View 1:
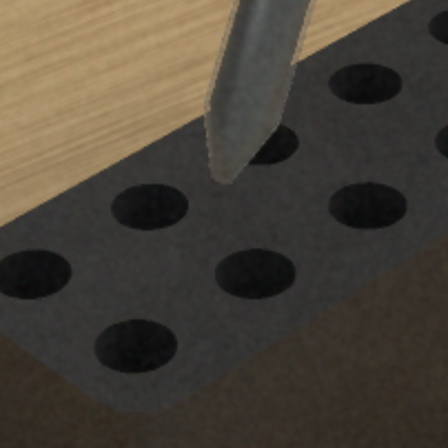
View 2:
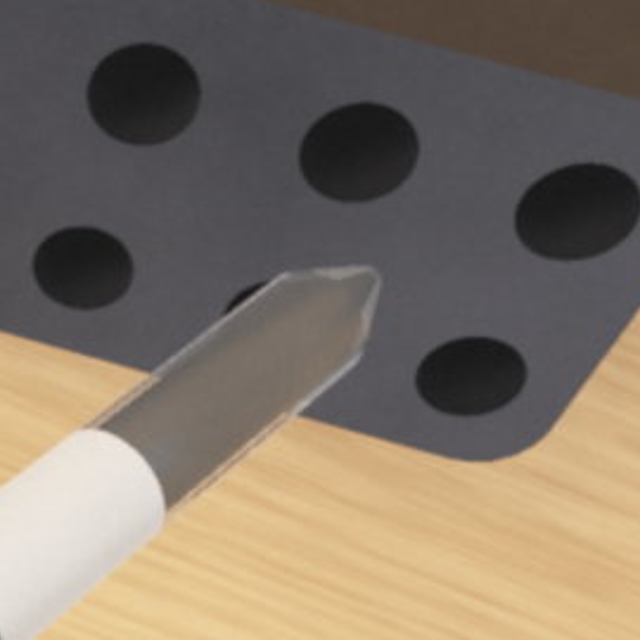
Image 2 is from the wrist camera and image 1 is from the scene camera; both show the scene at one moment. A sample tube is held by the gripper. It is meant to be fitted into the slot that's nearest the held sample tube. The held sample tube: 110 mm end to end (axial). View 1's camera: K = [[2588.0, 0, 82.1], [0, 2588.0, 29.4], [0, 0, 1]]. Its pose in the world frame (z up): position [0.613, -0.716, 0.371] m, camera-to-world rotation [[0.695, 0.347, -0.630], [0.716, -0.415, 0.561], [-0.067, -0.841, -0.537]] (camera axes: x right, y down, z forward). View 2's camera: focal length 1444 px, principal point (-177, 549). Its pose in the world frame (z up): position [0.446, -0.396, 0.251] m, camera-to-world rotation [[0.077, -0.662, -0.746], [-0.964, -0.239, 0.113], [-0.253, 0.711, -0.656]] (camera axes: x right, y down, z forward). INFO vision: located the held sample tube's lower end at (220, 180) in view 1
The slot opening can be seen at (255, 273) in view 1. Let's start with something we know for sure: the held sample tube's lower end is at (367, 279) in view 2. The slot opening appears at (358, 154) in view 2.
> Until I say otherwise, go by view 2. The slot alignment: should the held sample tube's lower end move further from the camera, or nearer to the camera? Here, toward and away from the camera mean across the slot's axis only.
Nearer
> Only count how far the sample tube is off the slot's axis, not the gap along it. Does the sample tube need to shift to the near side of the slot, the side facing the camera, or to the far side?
near
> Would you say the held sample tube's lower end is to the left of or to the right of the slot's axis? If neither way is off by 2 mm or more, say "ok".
ok
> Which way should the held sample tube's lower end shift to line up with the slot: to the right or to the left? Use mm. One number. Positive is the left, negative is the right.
1.4
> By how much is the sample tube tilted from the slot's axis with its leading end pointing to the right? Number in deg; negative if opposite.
29.9
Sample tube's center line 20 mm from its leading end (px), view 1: (250, 80)
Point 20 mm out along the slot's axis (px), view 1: (252, 189)
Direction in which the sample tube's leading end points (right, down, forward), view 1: [-0.28, 0.95, 0.15]
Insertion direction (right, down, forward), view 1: [0.07, 0.84, 0.54]
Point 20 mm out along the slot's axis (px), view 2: (356, 236)
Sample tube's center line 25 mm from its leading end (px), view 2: (259, 366)
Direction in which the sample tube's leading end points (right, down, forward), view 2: [0.71, -0.52, 0.47]
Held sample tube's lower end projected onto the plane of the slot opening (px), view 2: (368, 189)
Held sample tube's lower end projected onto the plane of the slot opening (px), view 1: (224, 270)
